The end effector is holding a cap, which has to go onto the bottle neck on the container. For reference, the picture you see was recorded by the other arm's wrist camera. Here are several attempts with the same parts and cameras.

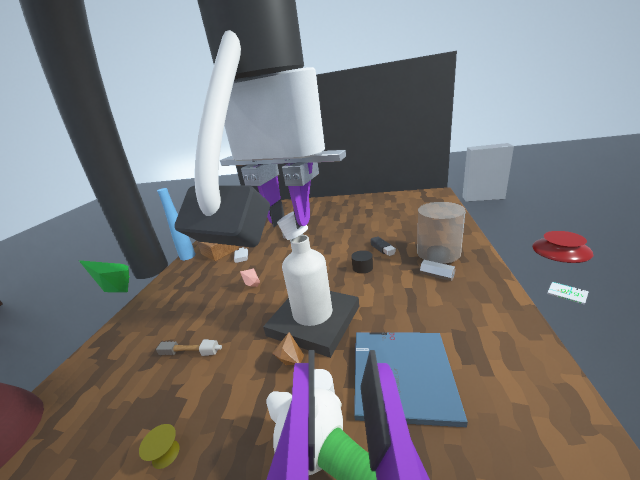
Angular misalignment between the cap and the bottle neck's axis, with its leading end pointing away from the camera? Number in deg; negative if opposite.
-13.0

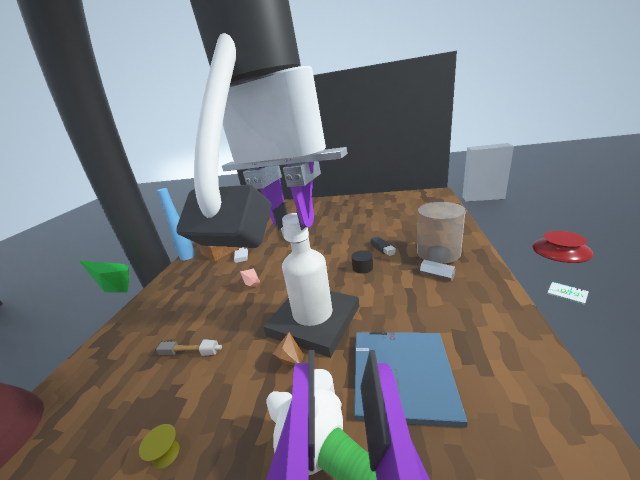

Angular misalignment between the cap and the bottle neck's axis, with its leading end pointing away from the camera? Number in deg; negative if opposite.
2.6

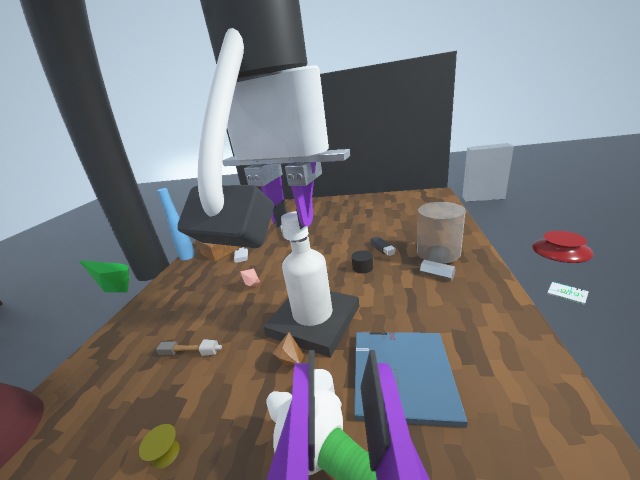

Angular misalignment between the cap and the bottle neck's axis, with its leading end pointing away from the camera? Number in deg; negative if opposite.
-0.1

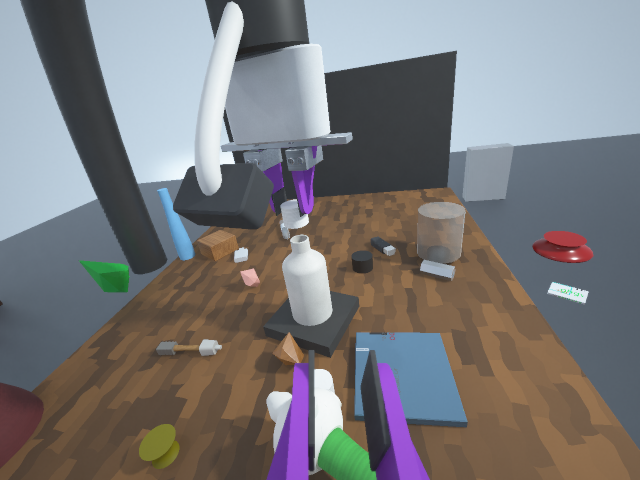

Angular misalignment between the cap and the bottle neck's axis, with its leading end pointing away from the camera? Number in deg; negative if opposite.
0.0

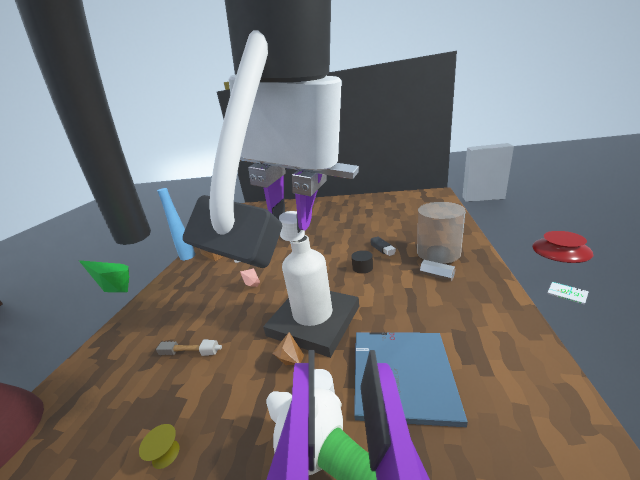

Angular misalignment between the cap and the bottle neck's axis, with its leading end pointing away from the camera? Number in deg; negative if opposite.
9.0
